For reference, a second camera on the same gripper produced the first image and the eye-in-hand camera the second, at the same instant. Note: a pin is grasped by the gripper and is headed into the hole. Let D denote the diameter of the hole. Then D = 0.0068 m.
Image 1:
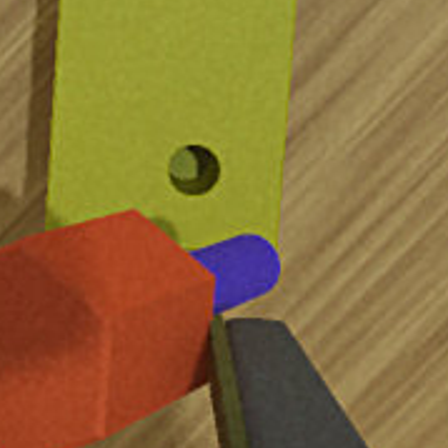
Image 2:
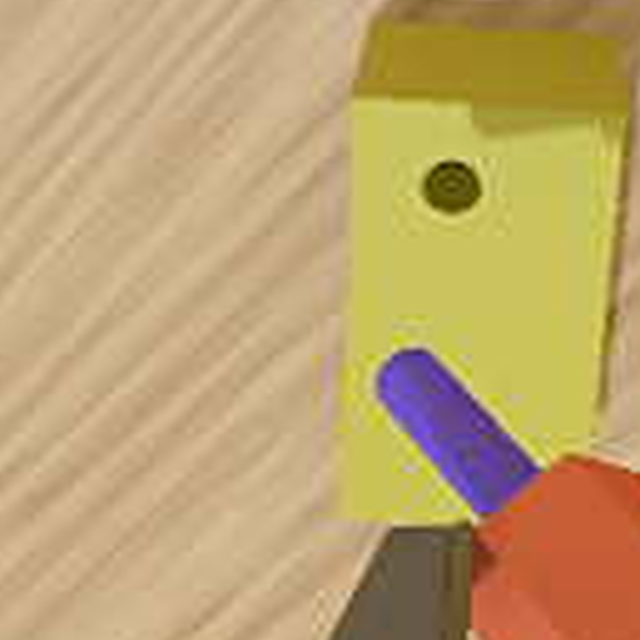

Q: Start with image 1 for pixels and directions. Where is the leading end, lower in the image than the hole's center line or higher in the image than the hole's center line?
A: Lower
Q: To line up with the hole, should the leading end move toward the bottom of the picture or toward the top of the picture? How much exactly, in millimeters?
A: 3 mm up
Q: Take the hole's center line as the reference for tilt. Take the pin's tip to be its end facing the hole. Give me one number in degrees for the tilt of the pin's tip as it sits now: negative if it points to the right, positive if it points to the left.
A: -30°
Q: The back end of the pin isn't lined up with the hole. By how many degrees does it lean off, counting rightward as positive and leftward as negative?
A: -30°
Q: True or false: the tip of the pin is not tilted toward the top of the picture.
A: True
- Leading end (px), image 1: (250, 265)
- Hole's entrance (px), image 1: (194, 170)
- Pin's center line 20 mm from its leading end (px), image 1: (162, 299)
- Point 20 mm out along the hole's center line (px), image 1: (207, 198)
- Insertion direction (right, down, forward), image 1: [0.00, -0.10, 0.99]
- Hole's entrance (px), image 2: (452, 188)
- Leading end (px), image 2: (406, 377)
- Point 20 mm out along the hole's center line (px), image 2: (444, 272)
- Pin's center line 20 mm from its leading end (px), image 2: (516, 500)
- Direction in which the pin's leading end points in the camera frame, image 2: [-0.51, -0.41, 0.76]
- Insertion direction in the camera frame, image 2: [-0.01, -0.43, 0.90]
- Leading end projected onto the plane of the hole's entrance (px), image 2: (431, 168)
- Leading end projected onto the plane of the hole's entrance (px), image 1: (211, 189)
